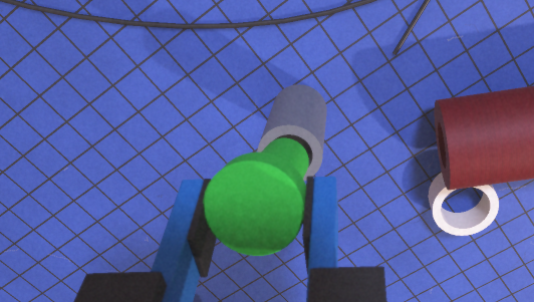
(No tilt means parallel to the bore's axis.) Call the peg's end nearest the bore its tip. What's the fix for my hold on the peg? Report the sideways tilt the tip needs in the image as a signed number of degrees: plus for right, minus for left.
-6°

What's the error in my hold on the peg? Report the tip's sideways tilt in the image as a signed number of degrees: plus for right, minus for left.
6°

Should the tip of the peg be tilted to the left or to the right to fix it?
The tip should be tilted to the left.

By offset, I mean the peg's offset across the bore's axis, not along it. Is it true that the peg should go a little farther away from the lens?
Yes

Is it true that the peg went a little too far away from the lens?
No

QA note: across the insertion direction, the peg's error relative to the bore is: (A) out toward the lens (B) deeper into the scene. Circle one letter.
A

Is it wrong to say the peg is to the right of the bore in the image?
Yes

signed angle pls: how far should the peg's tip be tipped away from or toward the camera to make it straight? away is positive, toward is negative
-10°

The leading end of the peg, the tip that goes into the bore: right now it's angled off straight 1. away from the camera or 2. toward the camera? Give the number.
1

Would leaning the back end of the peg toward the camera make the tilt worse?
Yes
